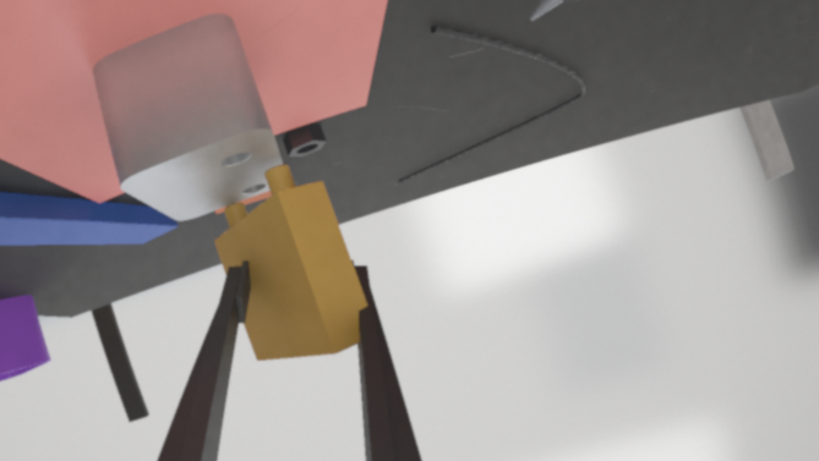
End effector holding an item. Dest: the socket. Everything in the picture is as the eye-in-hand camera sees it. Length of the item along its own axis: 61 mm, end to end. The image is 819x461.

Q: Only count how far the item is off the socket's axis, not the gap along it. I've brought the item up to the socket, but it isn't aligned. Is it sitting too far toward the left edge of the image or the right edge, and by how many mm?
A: The right edge, 1 mm
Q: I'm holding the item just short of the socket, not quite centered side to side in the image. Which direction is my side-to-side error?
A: Rightward.
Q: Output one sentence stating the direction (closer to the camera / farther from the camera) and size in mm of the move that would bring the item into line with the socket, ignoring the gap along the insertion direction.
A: Move it 15 mm closer to the camera.
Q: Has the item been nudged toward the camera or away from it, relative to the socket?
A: Away from it
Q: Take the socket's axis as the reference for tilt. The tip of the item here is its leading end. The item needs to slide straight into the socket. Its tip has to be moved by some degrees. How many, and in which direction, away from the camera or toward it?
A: 3 degrees, away from the camera.
